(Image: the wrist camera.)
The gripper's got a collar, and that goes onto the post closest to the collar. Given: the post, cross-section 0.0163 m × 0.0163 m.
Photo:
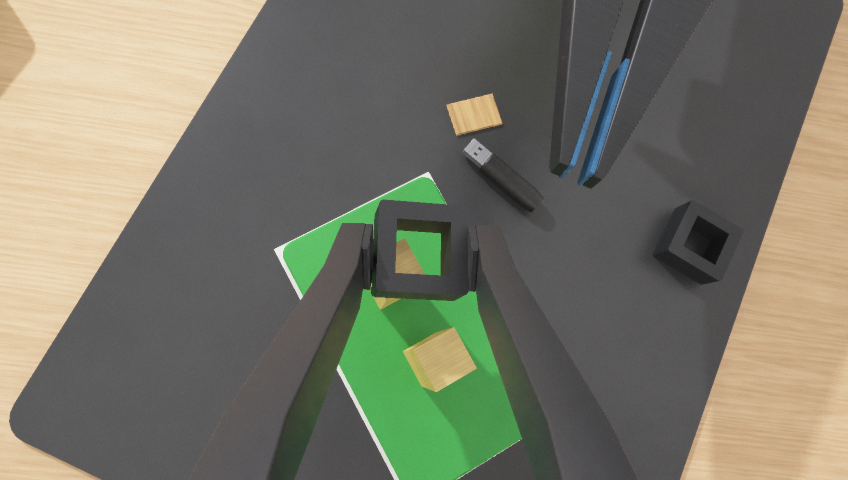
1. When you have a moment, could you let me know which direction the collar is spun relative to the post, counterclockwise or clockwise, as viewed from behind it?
Clockwise

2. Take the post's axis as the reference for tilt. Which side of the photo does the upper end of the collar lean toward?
The right.

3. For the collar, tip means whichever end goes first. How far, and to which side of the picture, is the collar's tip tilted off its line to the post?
4° to the left

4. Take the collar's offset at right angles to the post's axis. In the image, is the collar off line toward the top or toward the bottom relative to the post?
Toward the top

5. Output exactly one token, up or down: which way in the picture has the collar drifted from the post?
up

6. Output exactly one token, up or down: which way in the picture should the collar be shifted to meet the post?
down

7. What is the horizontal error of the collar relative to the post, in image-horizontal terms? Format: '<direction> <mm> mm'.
right 6 mm

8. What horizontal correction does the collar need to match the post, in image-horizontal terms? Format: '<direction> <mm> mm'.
left 6 mm

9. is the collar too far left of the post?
no
